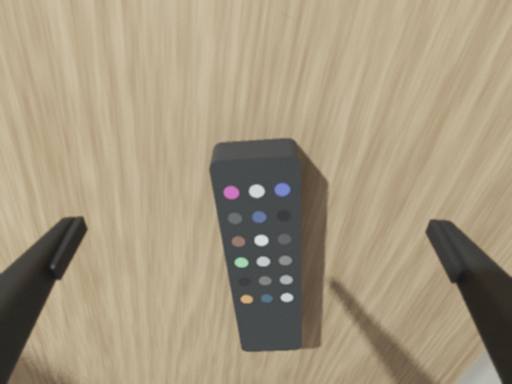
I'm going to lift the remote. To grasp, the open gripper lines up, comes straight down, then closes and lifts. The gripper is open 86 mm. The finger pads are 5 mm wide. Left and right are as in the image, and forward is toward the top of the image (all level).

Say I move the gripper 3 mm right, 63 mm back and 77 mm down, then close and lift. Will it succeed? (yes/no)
yes

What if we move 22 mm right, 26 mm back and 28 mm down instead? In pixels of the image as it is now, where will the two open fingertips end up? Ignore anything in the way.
(198, 226) and (442, 228)

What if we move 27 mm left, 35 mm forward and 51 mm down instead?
(27, 25) and (308, 27)
